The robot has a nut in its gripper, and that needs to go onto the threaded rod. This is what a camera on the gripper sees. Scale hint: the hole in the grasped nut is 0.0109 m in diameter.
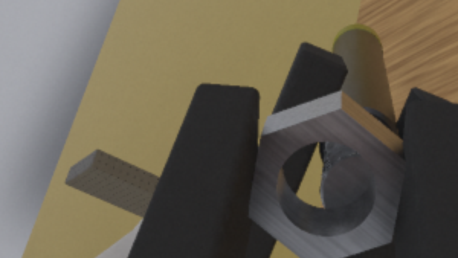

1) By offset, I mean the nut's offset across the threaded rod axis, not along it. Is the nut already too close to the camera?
Yes

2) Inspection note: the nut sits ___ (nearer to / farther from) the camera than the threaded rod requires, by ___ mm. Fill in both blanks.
Nearer to, 3.4 mm

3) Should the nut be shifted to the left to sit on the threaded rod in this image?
No

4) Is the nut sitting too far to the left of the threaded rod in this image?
Yes

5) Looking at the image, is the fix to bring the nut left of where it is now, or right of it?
The fix is to bring it right.
